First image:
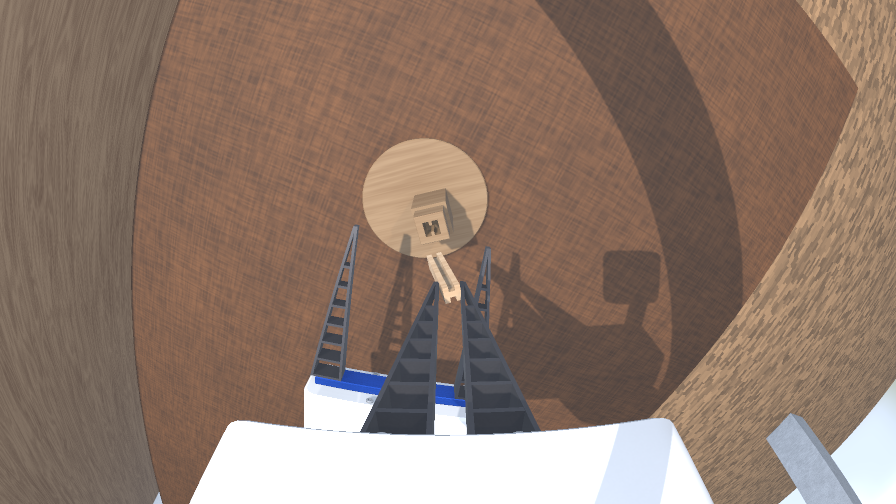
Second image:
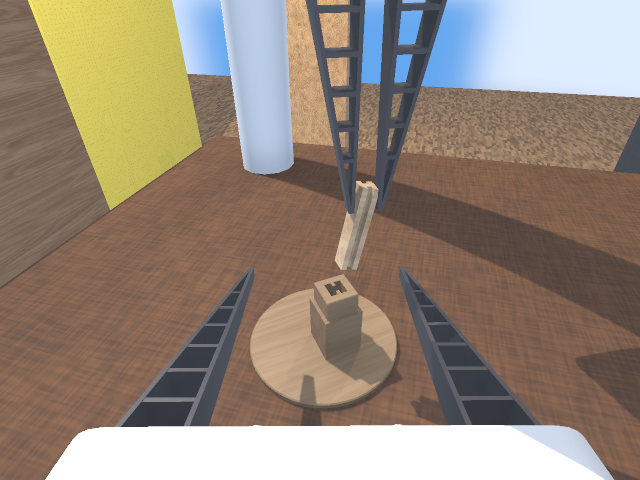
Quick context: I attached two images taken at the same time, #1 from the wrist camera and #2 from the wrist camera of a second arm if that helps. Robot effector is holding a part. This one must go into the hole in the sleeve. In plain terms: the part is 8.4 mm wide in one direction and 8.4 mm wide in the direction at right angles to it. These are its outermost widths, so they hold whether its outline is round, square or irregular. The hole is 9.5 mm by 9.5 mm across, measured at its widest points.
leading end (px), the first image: (435, 260)
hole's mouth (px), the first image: (431, 228)
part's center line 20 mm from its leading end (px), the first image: (442, 275)
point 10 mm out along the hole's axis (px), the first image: (431, 234)
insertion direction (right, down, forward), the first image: [0.00, -0.42, 0.91]
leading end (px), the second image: (345, 264)
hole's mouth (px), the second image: (335, 288)
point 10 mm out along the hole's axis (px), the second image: (335, 274)
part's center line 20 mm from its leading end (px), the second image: (355, 228)
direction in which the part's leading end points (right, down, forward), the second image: [-0.20, 0.85, 0.48]
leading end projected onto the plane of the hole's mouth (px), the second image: (344, 300)
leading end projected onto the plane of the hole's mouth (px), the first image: (436, 243)

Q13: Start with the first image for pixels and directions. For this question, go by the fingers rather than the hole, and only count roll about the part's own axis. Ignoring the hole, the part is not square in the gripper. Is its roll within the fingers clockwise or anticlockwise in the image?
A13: Anticlockwise

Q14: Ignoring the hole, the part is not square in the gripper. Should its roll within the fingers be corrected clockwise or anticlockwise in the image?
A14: Clockwise

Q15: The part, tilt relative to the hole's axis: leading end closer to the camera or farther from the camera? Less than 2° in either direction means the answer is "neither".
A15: farther

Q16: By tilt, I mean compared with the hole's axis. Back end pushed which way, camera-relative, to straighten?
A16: Away from the camera.

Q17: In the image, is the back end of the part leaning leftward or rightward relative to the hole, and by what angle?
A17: Rightward, 12°

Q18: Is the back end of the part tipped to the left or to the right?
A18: right

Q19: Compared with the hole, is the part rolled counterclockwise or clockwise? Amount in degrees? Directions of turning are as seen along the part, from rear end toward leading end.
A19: 3° clockwise

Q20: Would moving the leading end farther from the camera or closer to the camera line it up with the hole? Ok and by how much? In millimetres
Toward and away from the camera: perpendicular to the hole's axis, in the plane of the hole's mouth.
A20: 9.7 mm closer
